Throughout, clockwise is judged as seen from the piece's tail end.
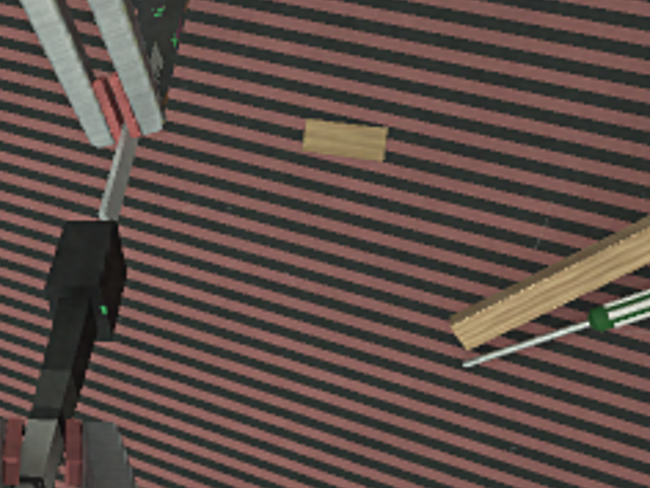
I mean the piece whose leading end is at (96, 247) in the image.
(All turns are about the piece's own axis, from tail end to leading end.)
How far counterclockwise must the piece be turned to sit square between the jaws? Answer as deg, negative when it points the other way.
-13
